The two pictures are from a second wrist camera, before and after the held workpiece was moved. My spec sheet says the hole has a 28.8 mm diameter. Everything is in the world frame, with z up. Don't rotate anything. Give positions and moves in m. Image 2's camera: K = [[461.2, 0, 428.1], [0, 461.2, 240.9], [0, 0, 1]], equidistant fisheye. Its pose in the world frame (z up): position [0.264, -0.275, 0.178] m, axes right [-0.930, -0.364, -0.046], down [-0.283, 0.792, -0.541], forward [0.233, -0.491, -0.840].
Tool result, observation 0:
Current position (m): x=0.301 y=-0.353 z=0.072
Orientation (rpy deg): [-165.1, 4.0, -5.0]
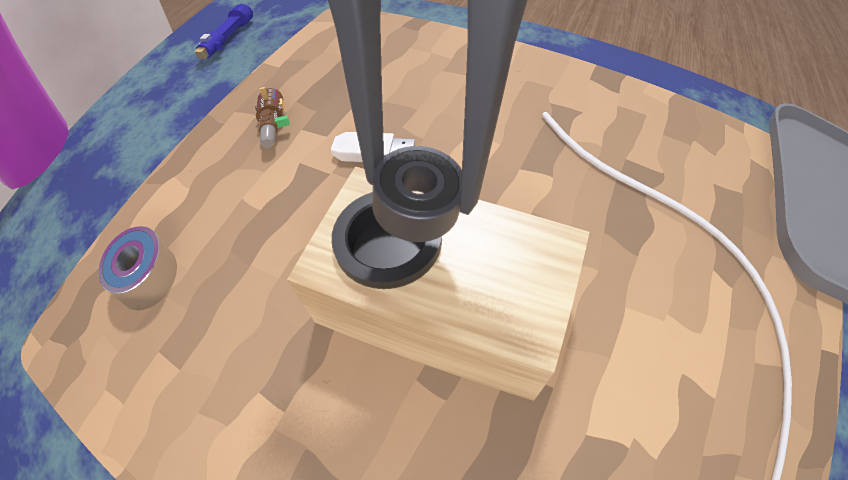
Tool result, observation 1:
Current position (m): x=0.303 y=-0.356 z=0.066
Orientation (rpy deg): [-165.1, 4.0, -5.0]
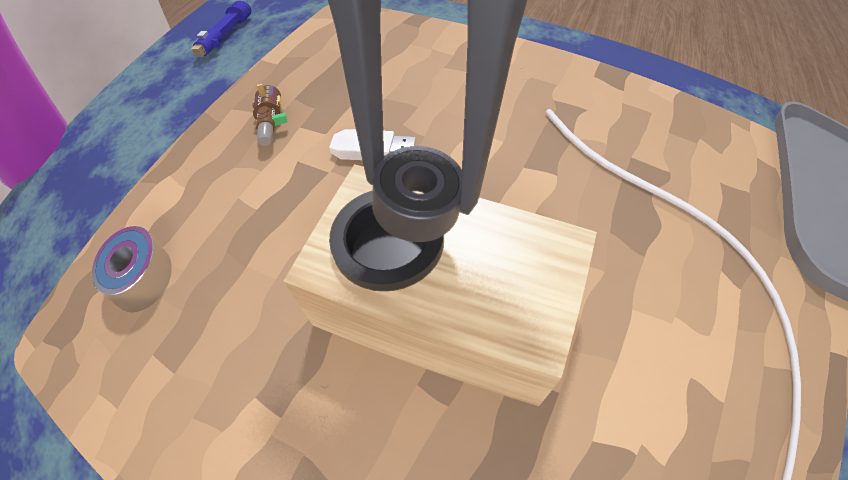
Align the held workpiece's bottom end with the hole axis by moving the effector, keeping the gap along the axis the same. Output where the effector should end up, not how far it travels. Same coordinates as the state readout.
x=0.314 y=-0.352 z=0.066

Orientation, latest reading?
[-165.1, 4.0, -5.0]

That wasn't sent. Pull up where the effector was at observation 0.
x=0.301 y=-0.353 z=0.072
